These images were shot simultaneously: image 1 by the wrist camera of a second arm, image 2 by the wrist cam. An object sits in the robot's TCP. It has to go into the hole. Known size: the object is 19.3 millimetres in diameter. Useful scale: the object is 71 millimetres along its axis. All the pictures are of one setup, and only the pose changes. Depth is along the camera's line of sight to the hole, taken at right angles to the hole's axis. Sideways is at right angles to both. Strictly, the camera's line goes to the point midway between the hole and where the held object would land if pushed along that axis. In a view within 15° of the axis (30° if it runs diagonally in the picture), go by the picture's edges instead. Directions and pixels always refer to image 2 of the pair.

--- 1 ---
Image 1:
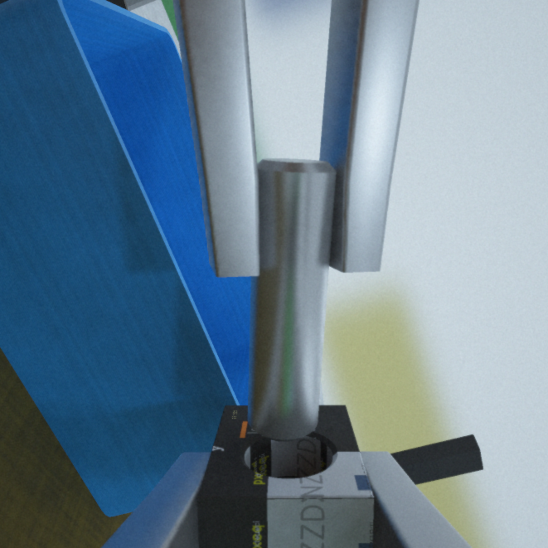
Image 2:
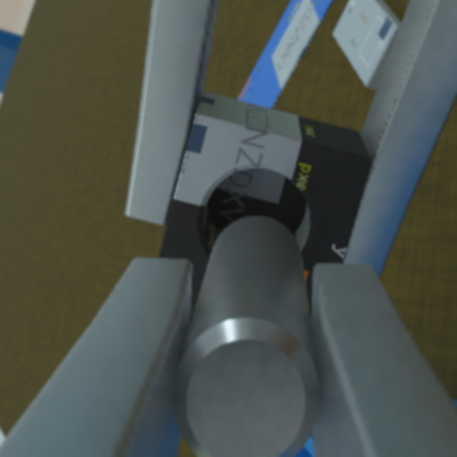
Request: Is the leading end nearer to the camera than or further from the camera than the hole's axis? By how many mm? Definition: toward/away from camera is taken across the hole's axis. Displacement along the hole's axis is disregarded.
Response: further, 7 mm

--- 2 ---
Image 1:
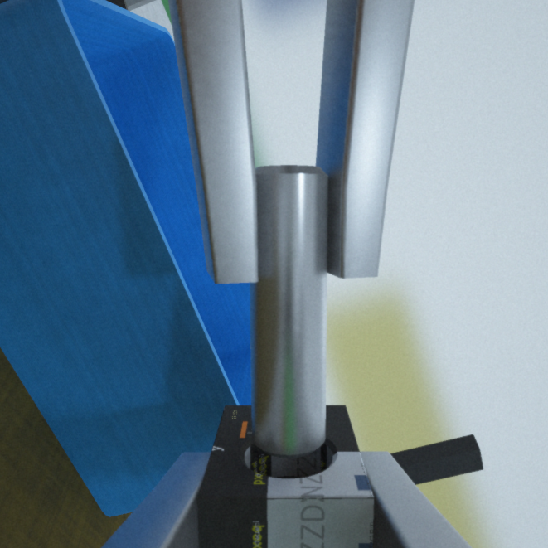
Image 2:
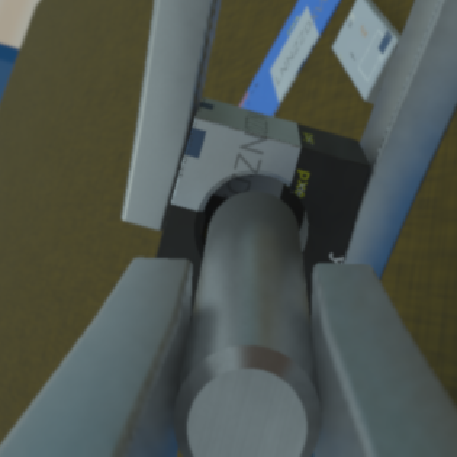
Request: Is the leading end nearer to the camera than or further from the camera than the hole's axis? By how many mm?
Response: 0 mm

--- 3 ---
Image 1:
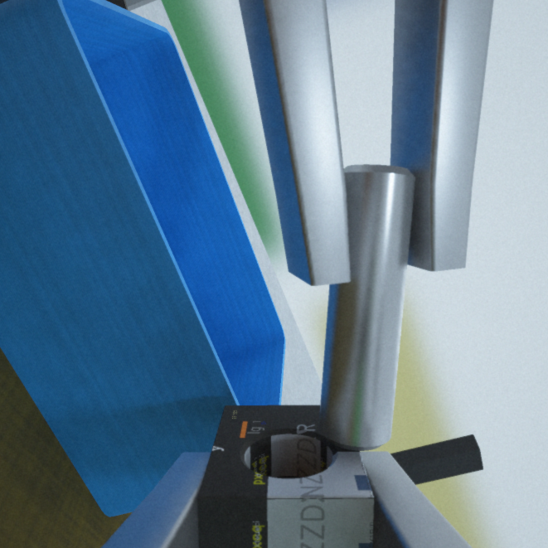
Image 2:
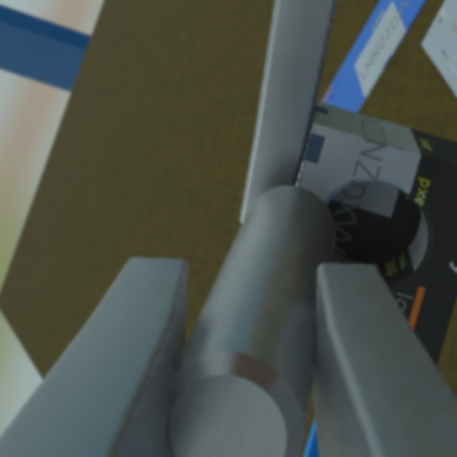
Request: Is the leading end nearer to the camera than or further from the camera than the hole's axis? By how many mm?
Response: nearer, 3 mm

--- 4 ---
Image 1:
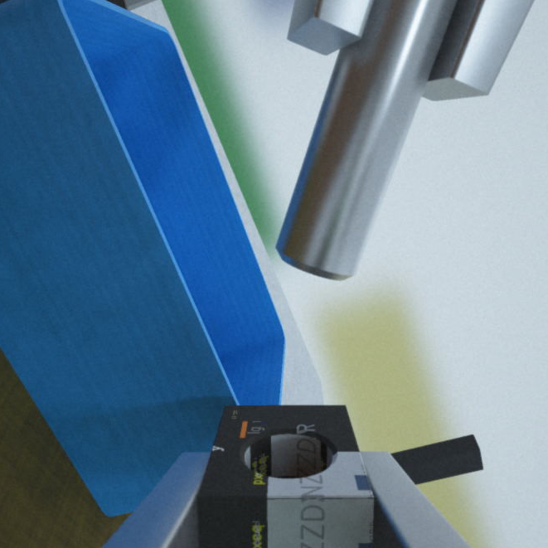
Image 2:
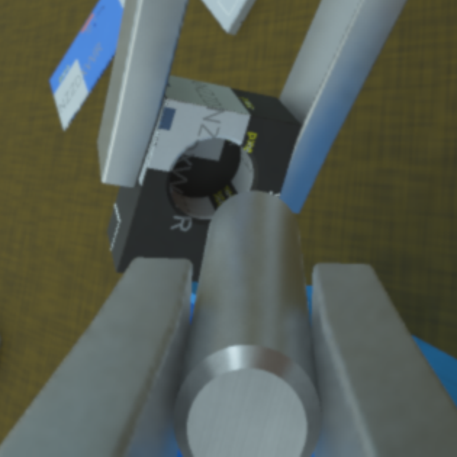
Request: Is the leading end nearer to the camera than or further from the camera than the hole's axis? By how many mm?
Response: nearer, 11 mm

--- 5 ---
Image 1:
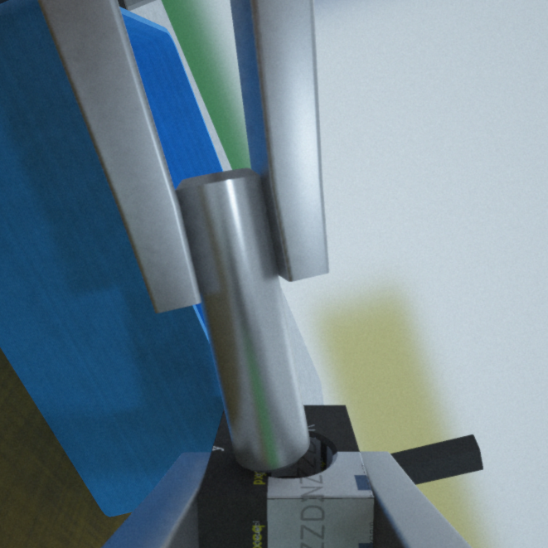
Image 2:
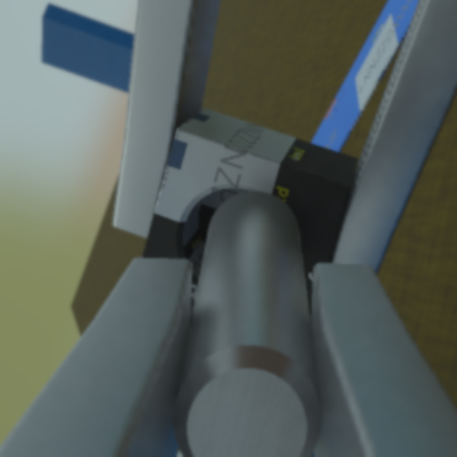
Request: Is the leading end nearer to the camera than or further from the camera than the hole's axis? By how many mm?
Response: nearer, 5 mm
